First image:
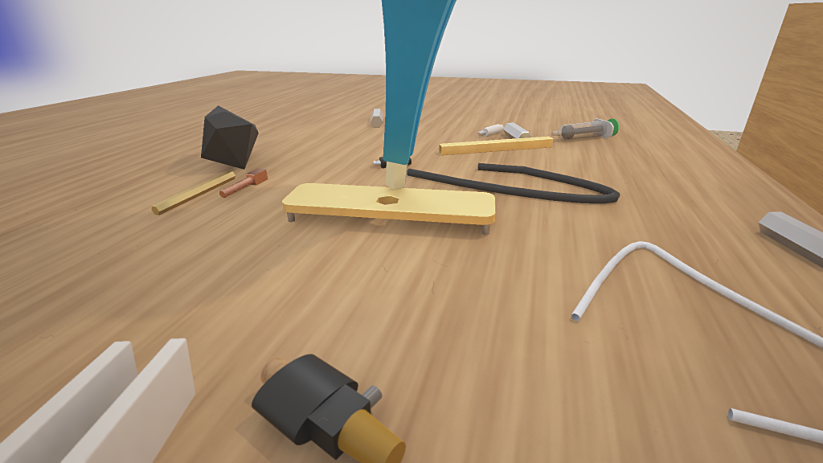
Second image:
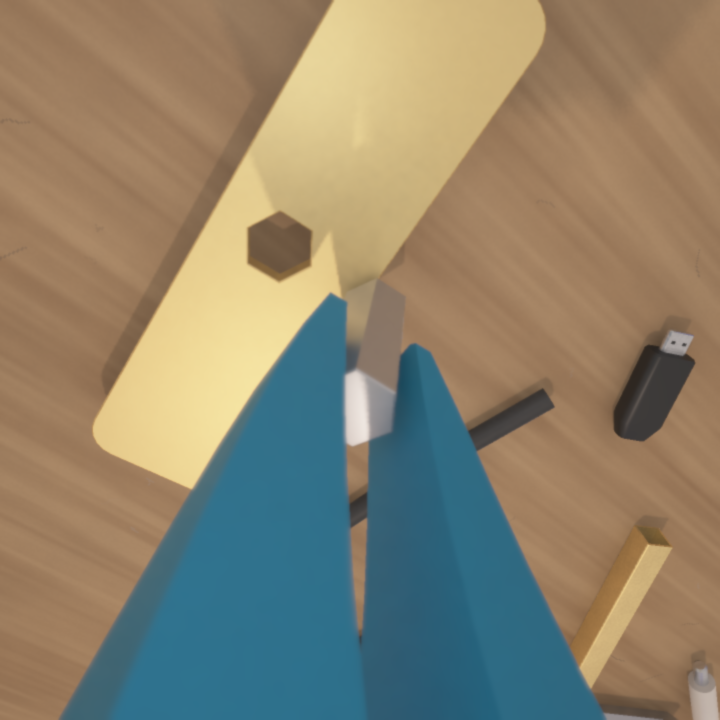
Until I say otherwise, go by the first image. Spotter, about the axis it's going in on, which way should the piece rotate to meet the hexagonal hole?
Clockwise
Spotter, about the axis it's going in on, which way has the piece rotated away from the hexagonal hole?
Counterclockwise
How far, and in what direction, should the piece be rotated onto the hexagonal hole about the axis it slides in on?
2 degrees clockwise
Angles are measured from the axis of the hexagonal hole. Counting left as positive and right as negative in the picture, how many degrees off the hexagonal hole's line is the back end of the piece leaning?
-5°
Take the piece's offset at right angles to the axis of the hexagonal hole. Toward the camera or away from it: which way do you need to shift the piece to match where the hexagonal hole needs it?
Toward
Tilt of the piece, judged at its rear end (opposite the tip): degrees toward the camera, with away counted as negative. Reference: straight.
10°
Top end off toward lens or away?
toward
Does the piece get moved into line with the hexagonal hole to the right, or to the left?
left
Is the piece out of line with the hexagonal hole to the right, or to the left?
right
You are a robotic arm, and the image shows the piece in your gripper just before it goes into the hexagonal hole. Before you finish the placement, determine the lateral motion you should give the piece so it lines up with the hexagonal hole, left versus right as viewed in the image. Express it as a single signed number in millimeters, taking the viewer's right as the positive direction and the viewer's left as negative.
-6.1 mm
